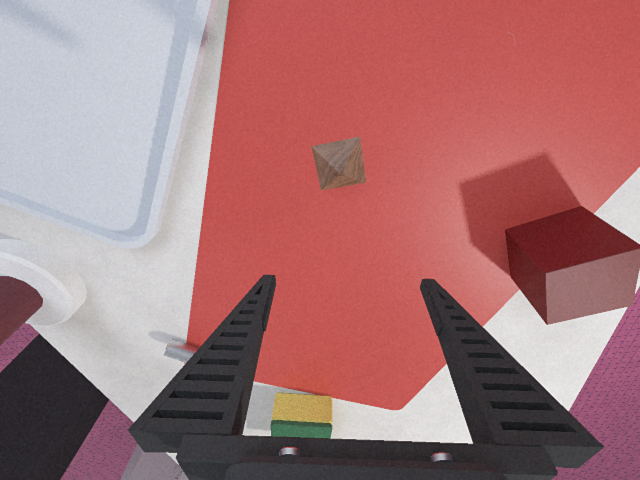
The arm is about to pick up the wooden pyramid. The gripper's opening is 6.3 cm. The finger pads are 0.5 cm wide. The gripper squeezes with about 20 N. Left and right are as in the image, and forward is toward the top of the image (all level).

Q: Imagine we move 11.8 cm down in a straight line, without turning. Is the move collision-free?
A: No.
